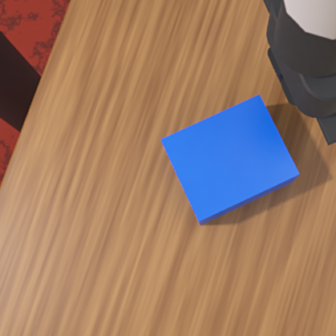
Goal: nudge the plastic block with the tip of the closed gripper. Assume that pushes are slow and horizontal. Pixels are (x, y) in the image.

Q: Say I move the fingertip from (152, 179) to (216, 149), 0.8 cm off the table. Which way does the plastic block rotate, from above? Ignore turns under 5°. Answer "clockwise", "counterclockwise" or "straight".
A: clockwise
